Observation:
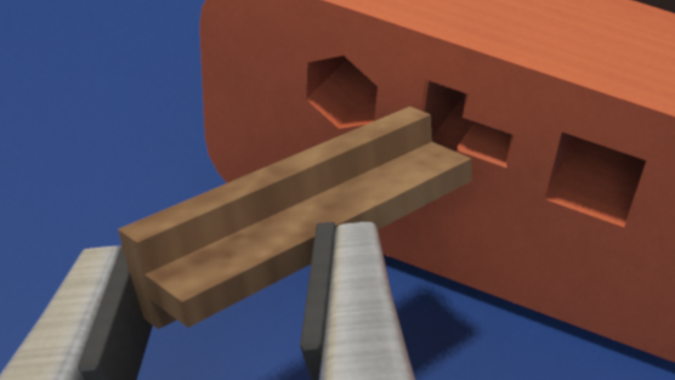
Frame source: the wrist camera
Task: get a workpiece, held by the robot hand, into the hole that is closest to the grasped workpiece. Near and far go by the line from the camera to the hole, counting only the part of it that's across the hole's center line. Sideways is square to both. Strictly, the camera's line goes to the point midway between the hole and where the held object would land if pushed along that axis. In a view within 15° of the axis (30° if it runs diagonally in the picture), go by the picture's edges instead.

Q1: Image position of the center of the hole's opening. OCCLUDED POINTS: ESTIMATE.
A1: (464, 135)
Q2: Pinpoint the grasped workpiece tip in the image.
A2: (441, 156)
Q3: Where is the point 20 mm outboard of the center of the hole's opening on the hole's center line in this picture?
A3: (415, 205)
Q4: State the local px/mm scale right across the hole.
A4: 6.2
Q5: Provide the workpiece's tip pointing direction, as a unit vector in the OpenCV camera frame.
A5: [0.67, -0.38, 0.64]
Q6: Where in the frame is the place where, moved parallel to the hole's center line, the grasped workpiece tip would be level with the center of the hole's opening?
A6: (458, 132)
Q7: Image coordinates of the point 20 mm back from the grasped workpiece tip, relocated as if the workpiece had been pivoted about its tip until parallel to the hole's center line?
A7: (387, 232)
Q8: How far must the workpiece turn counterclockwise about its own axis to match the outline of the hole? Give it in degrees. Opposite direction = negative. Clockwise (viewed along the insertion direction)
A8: -14
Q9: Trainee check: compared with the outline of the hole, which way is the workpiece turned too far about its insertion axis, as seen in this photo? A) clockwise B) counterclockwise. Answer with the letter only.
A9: B
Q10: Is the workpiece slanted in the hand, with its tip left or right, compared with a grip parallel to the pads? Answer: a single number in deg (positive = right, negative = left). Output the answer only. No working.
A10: 45
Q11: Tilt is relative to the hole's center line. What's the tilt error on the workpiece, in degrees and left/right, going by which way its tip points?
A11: 22° right
